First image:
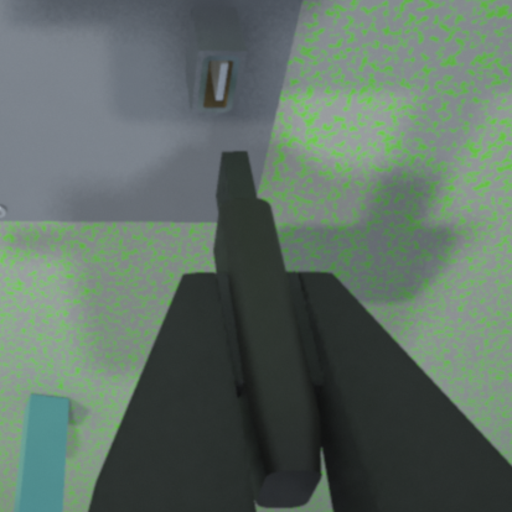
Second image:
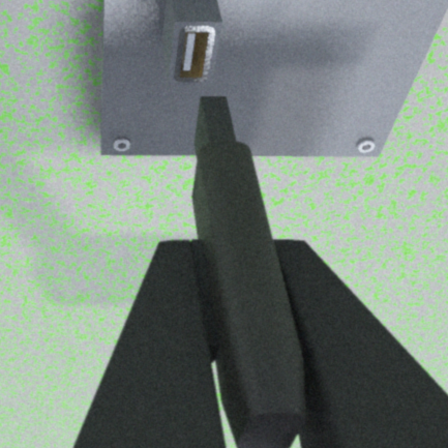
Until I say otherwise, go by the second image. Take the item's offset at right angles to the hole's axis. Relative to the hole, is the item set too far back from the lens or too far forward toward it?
Too far forward toward the lens, 2.8 mm.

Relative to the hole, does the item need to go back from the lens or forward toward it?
Back from the lens, 2.8 mm.

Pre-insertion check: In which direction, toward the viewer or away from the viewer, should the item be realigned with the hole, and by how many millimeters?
Away from the viewer, 2.8 mm
